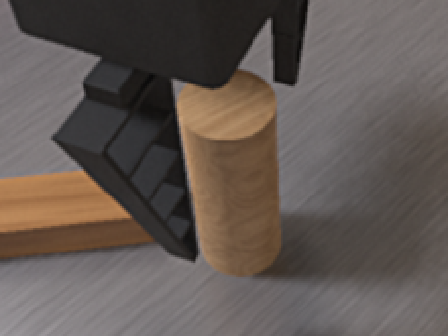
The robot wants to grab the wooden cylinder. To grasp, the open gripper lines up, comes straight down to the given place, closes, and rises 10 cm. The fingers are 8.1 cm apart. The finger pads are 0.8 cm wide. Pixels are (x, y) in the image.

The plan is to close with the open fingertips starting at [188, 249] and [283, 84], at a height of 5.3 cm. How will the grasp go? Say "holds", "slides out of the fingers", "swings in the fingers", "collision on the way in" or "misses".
holds
